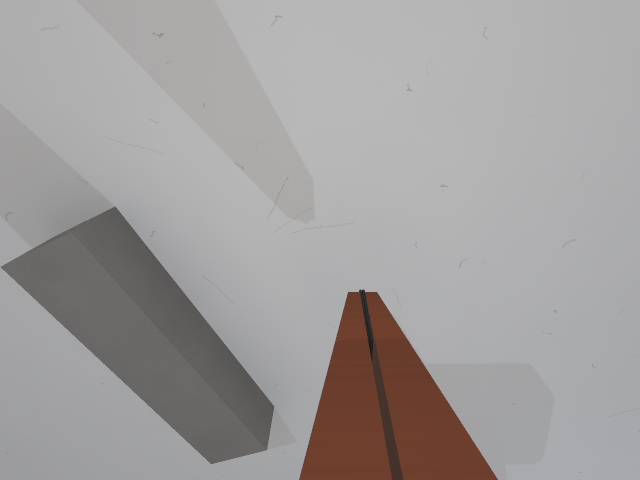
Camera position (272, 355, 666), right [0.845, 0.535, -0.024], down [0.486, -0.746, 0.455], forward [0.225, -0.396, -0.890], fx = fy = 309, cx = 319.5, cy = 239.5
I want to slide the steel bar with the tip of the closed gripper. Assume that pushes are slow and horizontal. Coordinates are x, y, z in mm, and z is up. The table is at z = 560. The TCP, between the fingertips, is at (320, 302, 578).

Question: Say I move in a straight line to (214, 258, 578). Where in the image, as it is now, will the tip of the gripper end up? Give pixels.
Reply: (26, 252)

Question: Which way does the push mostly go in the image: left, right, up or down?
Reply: left

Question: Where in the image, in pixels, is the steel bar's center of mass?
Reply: (169, 353)

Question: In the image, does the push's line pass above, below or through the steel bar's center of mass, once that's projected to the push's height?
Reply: Above it

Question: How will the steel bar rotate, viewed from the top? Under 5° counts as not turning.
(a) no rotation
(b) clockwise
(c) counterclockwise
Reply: c
